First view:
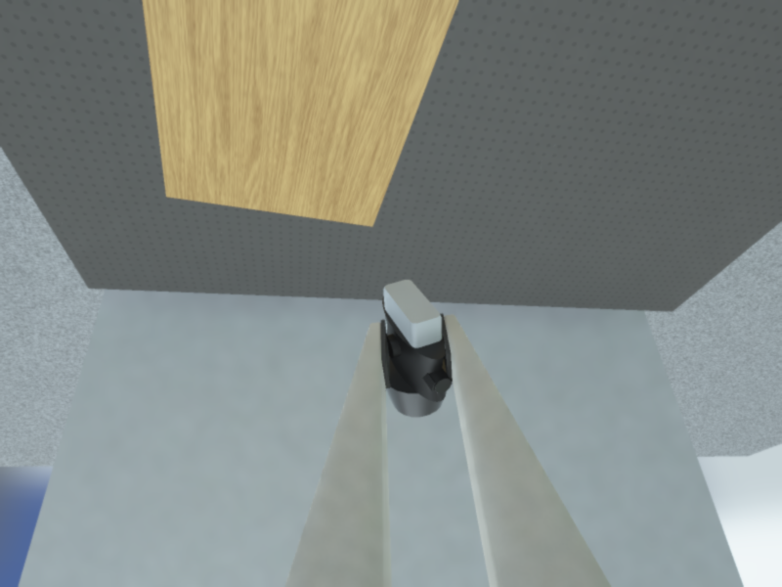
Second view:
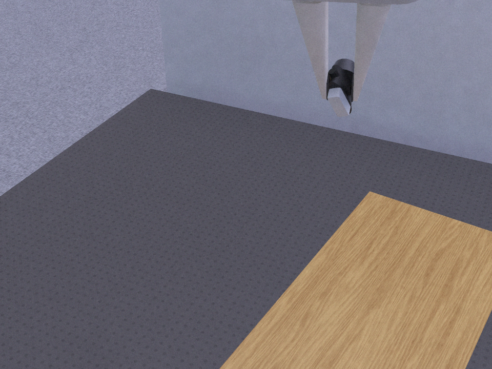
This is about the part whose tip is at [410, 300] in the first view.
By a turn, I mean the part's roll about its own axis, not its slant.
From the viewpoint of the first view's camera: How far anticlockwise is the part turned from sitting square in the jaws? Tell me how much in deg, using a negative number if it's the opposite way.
21
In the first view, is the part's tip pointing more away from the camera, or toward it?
toward
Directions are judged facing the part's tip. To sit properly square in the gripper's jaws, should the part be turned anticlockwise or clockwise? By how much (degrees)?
clockwise, 21°
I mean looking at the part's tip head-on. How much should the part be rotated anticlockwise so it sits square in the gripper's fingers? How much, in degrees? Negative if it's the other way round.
-21
